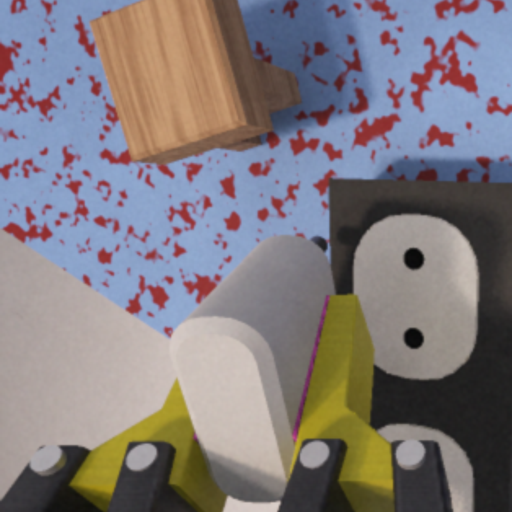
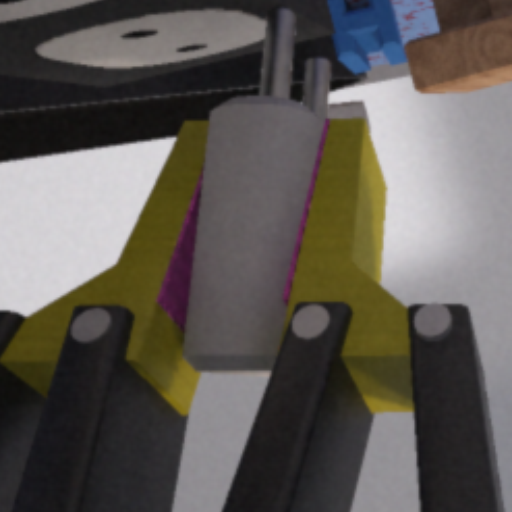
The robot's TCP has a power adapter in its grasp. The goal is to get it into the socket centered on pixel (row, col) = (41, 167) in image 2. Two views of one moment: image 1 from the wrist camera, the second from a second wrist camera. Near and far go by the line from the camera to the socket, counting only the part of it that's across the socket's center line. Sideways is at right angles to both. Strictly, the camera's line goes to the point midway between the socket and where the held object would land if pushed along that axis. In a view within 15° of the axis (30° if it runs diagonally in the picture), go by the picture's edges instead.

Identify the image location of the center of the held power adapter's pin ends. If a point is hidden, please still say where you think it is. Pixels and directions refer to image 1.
(325, 281)

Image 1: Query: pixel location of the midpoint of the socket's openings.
(413, 299)

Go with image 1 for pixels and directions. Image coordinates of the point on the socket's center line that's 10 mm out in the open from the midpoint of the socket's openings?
(396, 304)

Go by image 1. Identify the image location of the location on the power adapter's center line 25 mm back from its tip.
(293, 332)

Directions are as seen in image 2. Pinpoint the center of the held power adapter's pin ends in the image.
(301, 37)

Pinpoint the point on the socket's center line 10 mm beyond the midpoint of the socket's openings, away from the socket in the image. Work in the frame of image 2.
(183, 100)

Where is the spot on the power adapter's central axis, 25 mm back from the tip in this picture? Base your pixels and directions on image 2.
(289, 179)

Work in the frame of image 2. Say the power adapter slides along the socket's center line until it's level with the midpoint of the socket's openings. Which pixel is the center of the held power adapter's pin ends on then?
(296, 16)

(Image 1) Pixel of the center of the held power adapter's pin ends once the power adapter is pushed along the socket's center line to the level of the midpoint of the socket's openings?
(333, 280)

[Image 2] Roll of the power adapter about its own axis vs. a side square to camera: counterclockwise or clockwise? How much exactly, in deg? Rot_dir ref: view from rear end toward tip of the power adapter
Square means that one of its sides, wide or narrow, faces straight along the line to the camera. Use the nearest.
20° counterclockwise

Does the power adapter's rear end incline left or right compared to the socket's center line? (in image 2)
left

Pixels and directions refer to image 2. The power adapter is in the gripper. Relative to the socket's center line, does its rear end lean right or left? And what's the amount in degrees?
18° left

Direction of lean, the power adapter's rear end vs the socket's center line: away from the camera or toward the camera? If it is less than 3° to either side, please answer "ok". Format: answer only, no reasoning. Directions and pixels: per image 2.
toward

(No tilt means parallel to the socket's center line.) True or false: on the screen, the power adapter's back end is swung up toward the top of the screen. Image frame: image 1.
False

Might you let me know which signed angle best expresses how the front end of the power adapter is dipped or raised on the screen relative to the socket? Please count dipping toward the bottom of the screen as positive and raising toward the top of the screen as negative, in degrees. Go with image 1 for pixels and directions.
-21°

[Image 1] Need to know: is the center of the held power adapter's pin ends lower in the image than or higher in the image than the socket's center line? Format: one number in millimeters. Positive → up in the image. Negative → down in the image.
9.0

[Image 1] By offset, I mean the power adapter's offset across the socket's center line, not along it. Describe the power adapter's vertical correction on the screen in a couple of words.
Move it down
